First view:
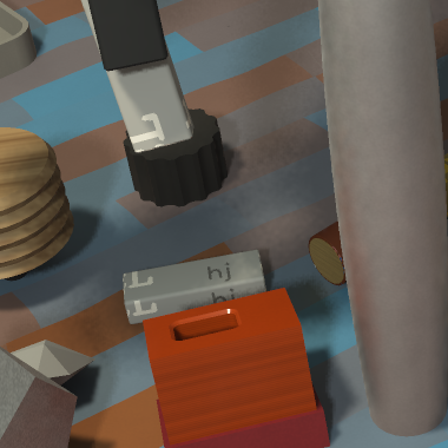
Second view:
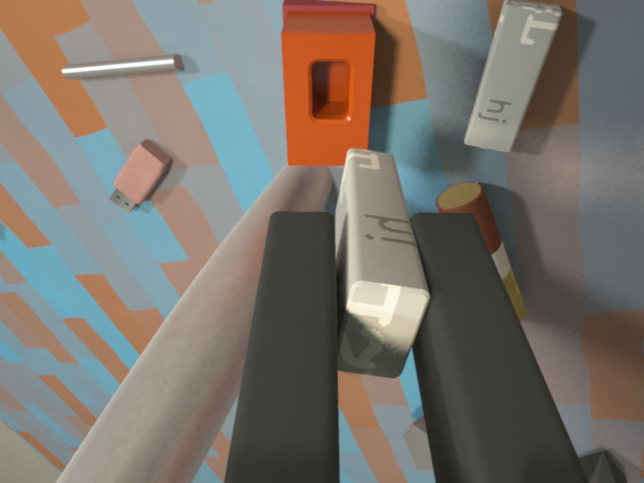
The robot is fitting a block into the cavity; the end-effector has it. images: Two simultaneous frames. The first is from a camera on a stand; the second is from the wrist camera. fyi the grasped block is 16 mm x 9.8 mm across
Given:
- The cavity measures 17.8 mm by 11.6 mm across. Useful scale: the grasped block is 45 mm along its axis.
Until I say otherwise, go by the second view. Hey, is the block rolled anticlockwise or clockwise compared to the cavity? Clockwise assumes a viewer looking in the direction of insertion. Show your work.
Across its tip, its midline runs from (343, 182) to (384, 188)
Matched to the cavity, that would run from (342, 185) to (385, 185)
So it's rolled about 9° clockwise
Answer: clockwise
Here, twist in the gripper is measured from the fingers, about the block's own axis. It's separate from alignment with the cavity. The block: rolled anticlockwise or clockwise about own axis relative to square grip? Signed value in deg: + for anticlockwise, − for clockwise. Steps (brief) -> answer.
Across its tip, its midline runs from (343, 182) to (384, 188)
Square in the fingers, that would run from (342, 185) to (385, 185)
So it's rolled about 9° clockwise
Answer: -9
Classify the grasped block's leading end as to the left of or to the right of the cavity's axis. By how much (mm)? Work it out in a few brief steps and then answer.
Tip at (363, 185), cavity at (330, 92)
Gap along the axis ≈ 52.2 mm
Pushed straight in, it lands at (353, 94)
Its miss has a component of 22.7 px to the right
Scale that way ≈ 3.32 px/mm
Offset = 22.7 / 3.32 = 6.8 mm
Answer: 6.8 mm right
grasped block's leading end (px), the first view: (165, 140)
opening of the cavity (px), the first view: (205, 324)
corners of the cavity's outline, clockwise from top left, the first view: (171, 323), (233, 308), (239, 325), (175, 340)
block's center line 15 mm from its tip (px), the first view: (147, 88)
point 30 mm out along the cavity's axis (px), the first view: (183, 225)
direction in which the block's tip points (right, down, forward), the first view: [0.26, 0.86, 0.44]
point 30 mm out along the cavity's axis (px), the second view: (331, 137)
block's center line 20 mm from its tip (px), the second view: (368, 235)
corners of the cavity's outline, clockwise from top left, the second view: (311, 62), (351, 62), (348, 121), (311, 120)
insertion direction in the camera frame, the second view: [0.01, -0.63, 0.78]
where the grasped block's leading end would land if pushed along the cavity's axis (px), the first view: (203, 314)
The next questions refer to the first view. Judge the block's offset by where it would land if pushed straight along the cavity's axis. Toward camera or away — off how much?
6.9 mm away from the camera.
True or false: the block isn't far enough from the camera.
False
